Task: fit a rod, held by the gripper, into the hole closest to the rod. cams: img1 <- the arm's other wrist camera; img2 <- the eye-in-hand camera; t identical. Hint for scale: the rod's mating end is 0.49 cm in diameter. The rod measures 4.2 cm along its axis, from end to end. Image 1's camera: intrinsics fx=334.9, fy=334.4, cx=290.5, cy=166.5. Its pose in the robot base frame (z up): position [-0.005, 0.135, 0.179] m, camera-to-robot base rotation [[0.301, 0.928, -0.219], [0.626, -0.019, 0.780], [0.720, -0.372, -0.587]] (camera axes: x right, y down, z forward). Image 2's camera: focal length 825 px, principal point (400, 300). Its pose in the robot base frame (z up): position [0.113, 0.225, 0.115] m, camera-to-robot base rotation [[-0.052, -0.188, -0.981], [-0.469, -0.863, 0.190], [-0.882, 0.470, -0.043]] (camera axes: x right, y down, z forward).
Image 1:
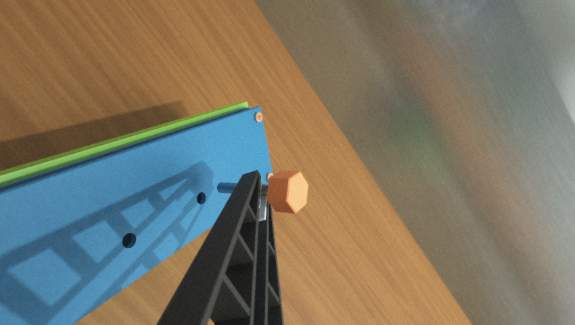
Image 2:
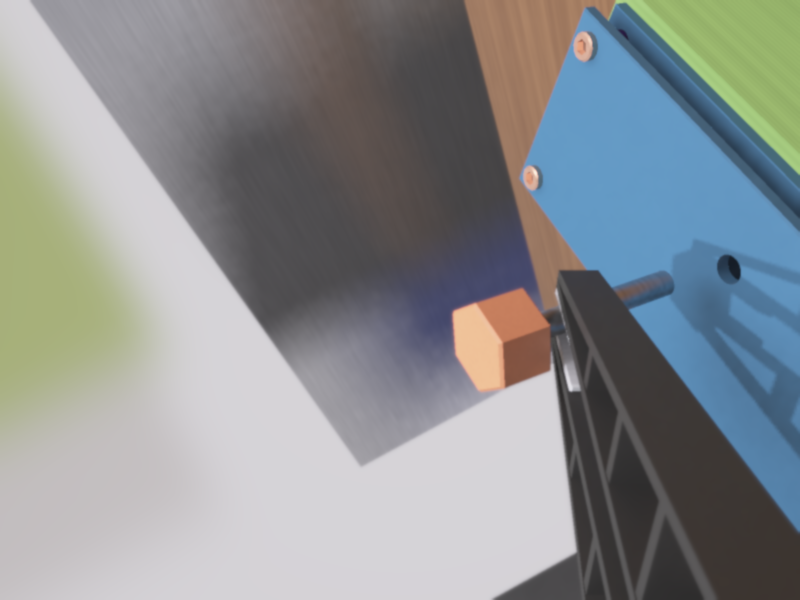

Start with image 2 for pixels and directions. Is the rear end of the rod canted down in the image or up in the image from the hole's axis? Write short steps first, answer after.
Tip at (664, 282)
30 mm back along its center line: (533, 329)
If it were straight, that would be at (530, 322)
The difference has a component of 7.2 px down in the image
At about 5.86 px/mm, that's 7.2 / 5.86 = 1.2 mm
Its rear end leans asin(1.2 / 30) = 2° that way, so its tip points up in the image
Answer: down
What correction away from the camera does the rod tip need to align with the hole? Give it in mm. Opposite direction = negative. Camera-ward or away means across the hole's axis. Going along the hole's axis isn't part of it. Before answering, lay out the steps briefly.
Image 2: tip at (664, 282), hole at (728, 269)
Image 1: tip at (220, 187), hole at (201, 198)
Let g be the gap along the axis, d the offset away from image 2's camera, and s the offset downward in image 2
s ≈ -1.0 mm
In image 2 it looks 11.2 mm out along the axis: 0.71 g + 0.7 d = 11.2
In image 1 it looks -5.7 mm across the axis (down is positive): -1.0 d - 0.02 s = -5.7
Solving: g = 10.1 mm, d = 5.7 mm
Answer: -5.7
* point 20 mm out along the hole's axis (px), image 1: (234, 201)
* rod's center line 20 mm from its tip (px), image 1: (255, 189)
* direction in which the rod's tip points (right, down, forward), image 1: [-0.84, -0.01, 0.54]
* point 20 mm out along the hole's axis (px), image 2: (644, 294)
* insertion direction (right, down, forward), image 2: [0.89, -0.24, 0.39]
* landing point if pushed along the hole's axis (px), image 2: (705, 270)
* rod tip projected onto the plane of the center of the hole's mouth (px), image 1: (204, 186)
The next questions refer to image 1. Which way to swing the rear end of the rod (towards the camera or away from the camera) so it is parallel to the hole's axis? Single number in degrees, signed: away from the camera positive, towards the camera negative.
2
